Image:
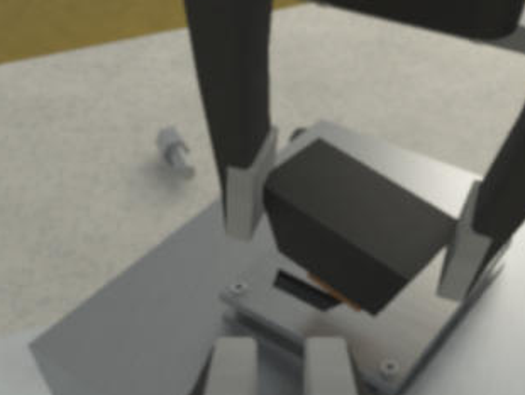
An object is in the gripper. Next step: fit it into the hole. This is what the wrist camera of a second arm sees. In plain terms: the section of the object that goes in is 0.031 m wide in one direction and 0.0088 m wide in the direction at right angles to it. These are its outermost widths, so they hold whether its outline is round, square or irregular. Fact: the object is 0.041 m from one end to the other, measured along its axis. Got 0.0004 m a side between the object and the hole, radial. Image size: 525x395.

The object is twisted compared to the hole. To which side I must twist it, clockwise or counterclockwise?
Counterclockwise
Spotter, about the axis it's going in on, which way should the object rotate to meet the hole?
Counterclockwise
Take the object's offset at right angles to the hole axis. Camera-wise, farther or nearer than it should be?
Nearer
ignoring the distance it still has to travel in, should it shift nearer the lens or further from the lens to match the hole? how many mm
further from the lens, 9.1 mm
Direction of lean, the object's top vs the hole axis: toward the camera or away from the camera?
Toward
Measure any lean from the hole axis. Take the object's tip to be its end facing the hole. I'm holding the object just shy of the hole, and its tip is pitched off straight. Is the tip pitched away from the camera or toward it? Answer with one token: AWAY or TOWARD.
AWAY
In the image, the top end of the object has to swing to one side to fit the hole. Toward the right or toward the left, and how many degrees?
Toward the left, 7°
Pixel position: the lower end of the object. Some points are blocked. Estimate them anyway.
(339,288)
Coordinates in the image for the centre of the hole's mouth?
(304,291)
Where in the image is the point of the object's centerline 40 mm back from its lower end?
(360,204)
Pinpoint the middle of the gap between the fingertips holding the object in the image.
(349,243)
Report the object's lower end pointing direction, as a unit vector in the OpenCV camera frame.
[-0.08, 0.59, 0.81]
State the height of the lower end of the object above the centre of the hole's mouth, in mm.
11.0 mm
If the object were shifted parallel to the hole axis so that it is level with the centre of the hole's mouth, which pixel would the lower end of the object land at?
(338,309)
